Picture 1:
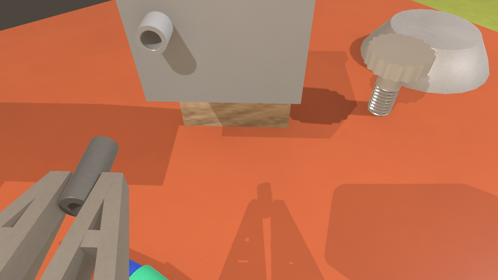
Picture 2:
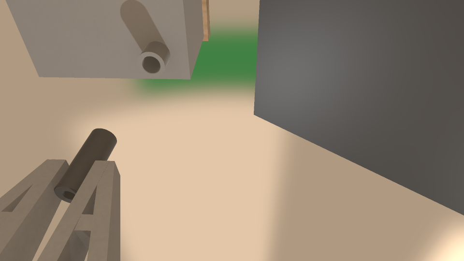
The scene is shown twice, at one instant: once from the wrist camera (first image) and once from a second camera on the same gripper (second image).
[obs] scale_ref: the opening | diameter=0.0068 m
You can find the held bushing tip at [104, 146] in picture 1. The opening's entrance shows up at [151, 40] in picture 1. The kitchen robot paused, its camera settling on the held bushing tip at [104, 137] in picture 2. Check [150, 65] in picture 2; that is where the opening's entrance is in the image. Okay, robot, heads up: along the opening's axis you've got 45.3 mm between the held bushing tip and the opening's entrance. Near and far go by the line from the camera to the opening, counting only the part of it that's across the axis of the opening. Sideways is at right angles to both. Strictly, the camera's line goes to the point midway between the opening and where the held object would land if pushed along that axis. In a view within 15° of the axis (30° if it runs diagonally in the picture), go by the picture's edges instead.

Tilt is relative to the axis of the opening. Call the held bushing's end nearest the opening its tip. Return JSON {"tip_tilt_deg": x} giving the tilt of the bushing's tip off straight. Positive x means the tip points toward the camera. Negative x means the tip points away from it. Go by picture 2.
{"tip_tilt_deg": 6}
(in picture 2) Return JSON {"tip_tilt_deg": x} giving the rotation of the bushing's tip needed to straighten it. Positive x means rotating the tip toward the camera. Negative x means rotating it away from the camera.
{"tip_tilt_deg": -6}
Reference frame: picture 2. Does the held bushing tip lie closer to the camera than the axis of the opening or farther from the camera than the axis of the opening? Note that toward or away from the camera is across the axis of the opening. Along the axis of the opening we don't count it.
closer
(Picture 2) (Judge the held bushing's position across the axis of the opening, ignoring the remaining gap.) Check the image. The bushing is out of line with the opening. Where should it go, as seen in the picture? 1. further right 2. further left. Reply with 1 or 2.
1
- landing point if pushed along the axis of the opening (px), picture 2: [150, 61]
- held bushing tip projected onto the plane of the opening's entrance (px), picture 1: [152, 44]
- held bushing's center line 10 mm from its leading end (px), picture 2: [85, 168]
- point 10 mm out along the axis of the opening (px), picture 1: [142, 57]
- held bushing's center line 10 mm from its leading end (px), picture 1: [89, 178]
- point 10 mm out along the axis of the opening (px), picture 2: [143, 77]
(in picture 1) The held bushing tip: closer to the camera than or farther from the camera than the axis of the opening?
farther
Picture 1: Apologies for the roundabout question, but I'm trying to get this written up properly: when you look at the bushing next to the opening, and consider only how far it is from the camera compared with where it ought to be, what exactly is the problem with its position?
It's too far from the camera
